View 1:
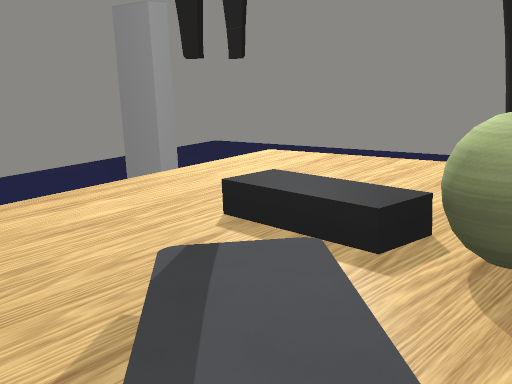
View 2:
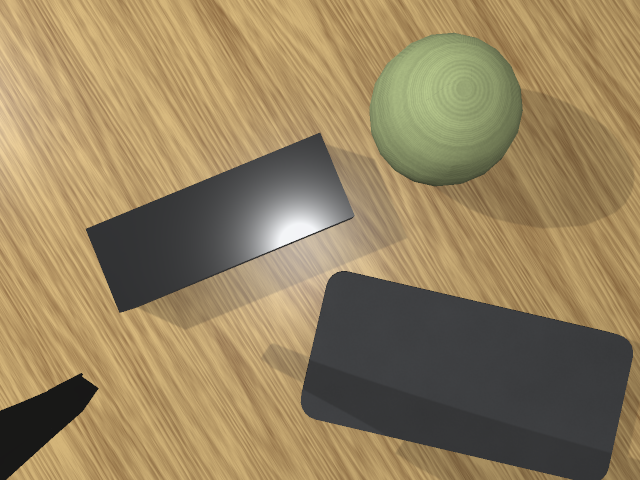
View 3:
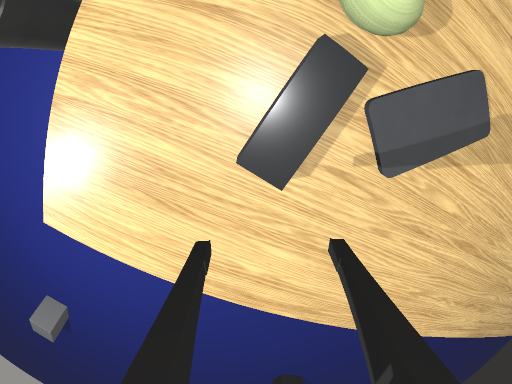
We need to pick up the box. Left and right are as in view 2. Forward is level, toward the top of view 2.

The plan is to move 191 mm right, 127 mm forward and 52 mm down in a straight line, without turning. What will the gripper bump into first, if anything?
The ball
